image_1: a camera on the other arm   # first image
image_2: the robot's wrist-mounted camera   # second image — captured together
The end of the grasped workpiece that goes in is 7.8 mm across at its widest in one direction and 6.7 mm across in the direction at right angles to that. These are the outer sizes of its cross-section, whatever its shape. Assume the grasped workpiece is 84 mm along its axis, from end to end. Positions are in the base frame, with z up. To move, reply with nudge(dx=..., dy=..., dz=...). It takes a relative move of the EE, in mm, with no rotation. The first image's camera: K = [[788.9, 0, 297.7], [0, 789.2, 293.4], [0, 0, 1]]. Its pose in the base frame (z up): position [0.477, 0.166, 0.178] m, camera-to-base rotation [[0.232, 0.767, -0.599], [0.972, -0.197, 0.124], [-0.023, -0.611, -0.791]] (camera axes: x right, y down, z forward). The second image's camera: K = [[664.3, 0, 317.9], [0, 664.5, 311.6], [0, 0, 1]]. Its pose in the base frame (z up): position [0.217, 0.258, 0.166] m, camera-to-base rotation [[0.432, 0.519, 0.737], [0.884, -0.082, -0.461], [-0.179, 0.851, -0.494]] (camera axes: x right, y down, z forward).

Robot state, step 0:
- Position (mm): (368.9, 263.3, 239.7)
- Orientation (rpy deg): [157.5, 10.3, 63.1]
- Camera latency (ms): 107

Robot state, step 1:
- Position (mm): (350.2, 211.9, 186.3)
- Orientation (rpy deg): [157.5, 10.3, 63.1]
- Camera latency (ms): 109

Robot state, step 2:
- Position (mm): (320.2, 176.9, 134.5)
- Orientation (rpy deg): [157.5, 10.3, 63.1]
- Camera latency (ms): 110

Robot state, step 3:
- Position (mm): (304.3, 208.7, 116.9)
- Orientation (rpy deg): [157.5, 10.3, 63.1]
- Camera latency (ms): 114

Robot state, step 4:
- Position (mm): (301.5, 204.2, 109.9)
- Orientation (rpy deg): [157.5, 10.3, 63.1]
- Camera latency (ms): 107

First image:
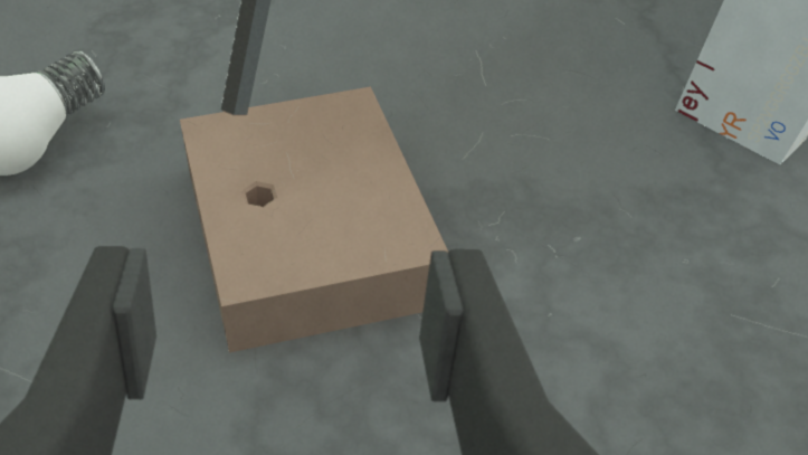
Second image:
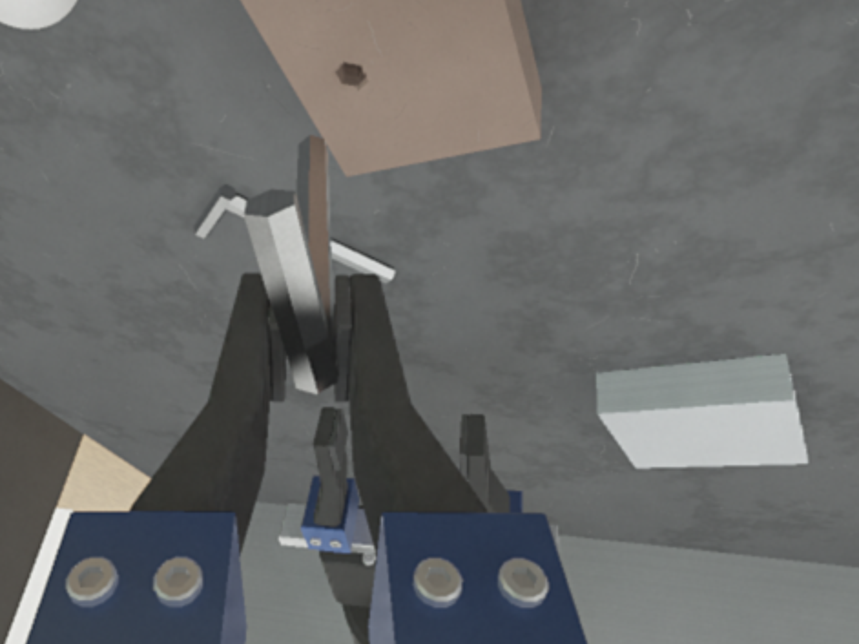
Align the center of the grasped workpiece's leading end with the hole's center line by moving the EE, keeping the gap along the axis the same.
nudge(dx=2.6, dy=4.3, dz=0.0)
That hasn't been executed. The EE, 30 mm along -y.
nudge(dx=0.0, dy=-30.0, dz=0.0)
